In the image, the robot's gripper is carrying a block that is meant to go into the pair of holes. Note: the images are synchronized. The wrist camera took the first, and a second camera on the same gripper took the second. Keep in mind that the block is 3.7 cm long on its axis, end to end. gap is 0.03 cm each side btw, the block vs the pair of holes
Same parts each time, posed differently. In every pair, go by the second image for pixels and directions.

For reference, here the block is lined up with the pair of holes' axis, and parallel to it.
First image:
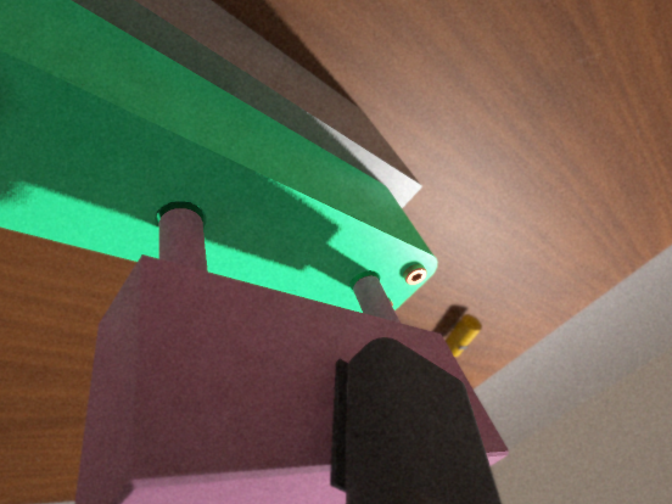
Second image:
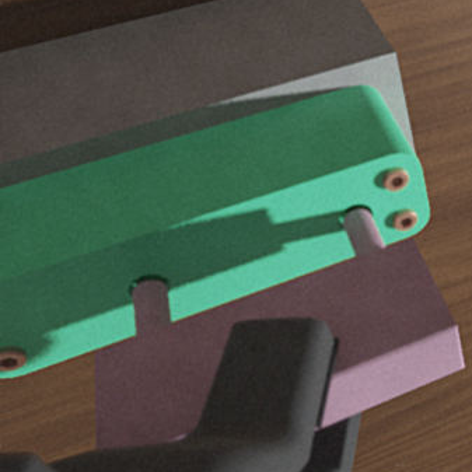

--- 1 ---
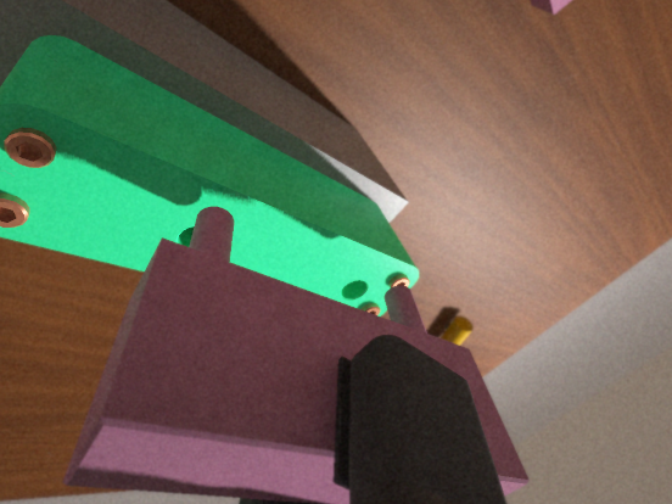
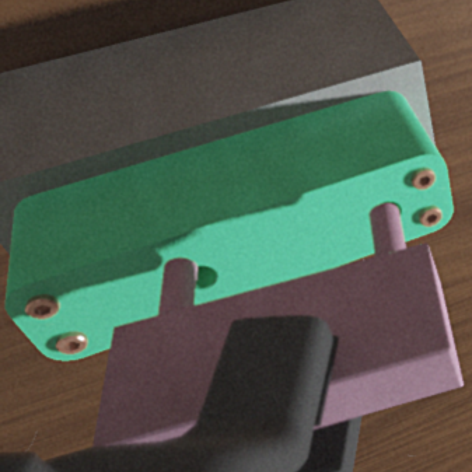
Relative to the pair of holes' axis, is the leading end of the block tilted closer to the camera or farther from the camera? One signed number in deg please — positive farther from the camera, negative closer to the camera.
-3.4
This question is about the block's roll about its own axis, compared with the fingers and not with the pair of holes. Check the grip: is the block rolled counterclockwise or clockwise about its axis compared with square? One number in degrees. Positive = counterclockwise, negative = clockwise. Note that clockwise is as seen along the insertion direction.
+4.2
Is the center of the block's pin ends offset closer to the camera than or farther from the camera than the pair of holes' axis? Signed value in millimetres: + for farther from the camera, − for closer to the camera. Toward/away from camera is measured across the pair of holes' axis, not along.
-9.0
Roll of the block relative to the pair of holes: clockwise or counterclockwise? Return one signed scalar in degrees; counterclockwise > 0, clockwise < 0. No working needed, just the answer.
+4.5
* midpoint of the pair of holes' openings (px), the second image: [296, 245]
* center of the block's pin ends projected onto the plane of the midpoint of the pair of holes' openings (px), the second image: [276, 215]

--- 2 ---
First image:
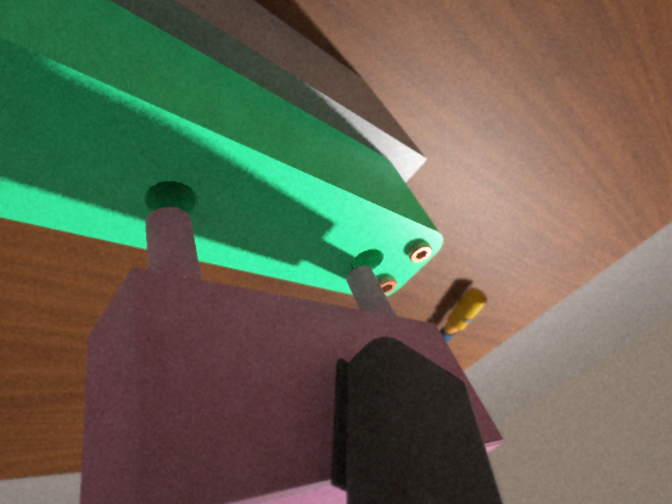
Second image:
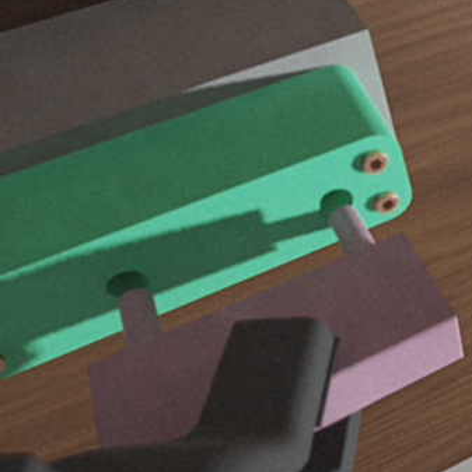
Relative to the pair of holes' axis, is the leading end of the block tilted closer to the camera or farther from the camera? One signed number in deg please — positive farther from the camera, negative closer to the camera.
+0.8
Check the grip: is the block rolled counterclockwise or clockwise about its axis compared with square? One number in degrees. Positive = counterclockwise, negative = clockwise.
+0.1
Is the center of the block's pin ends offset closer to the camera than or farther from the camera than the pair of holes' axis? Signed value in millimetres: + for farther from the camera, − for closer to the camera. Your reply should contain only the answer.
+2.6
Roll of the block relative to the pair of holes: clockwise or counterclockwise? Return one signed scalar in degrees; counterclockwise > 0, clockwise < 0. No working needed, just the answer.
-2.3
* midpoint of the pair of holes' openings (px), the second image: [235, 242]
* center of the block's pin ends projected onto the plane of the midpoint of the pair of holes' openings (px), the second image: [242, 251]

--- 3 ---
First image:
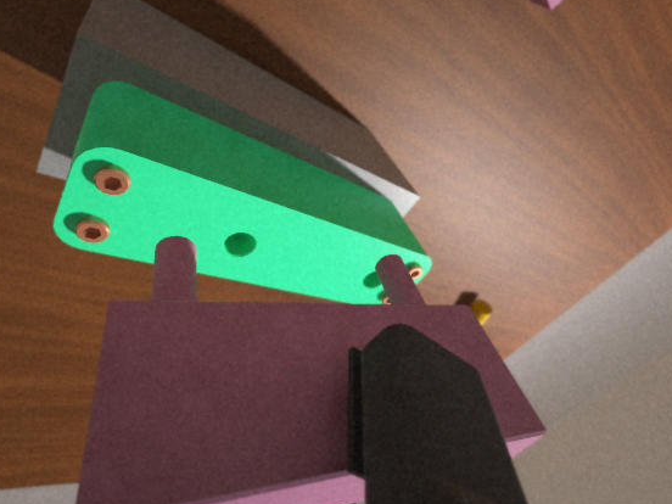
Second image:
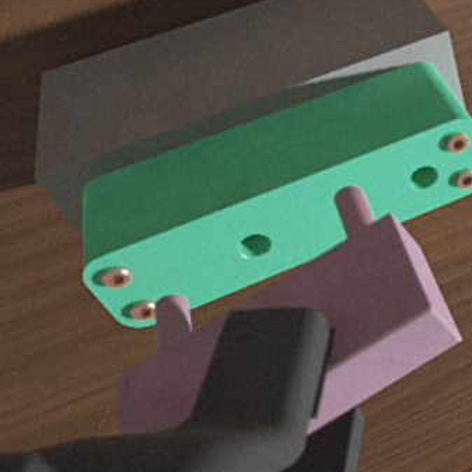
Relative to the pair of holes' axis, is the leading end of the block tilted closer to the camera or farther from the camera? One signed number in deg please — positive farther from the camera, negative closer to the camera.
-1.7
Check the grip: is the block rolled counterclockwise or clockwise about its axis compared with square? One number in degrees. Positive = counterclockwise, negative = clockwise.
+18.6
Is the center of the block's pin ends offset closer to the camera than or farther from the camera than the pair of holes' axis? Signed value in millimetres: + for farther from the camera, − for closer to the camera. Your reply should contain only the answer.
-9.9
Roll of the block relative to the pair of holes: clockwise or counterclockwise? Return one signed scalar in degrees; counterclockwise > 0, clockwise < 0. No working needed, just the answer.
+14.3
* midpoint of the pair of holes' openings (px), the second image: [341, 211]
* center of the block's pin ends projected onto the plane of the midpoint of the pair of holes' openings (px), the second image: [247, 203]
